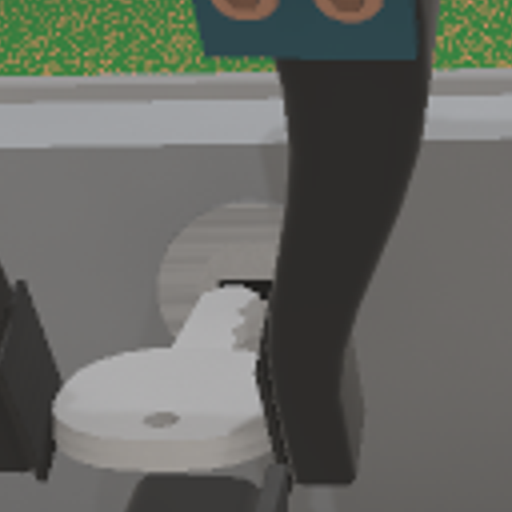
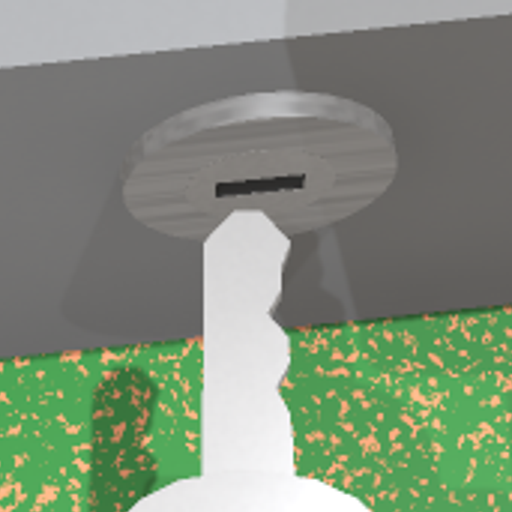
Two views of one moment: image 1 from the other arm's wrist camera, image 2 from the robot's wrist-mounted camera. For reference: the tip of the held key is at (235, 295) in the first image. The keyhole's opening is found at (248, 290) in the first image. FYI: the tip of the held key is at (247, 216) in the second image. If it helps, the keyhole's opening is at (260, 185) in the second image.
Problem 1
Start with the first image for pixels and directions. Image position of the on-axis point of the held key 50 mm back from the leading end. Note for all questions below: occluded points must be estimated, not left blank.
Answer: (151, 454)
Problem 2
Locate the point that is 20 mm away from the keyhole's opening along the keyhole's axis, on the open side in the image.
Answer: (237, 343)
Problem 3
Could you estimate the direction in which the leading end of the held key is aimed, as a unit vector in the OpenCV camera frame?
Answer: [0.08, -0.22, 0.97]
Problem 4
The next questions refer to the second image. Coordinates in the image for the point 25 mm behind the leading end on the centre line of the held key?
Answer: (248, 494)
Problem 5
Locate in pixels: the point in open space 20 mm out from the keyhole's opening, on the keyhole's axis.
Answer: (287, 398)
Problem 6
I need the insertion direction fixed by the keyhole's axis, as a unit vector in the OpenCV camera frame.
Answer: [-0.10, -0.94, 0.32]
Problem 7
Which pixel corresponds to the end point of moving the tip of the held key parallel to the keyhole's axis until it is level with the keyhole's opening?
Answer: (243, 185)
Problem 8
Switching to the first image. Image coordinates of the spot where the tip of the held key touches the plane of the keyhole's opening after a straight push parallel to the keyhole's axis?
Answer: (237, 287)
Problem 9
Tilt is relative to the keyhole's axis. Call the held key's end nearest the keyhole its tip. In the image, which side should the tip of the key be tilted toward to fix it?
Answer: Left
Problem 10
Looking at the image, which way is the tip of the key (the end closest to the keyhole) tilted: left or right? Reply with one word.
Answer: right
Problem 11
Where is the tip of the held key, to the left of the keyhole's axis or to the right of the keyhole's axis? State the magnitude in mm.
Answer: Left, 1.5 mm
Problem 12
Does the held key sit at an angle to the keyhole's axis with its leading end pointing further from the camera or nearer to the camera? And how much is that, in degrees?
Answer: Nearer, 2°
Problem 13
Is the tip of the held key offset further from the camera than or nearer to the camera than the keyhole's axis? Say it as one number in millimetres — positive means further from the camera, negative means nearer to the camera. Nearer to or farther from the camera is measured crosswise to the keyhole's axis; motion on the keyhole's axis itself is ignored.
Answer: 0.0
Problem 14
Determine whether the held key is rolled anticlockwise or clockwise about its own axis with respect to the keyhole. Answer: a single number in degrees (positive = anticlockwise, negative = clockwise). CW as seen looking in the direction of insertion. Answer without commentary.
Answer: 0
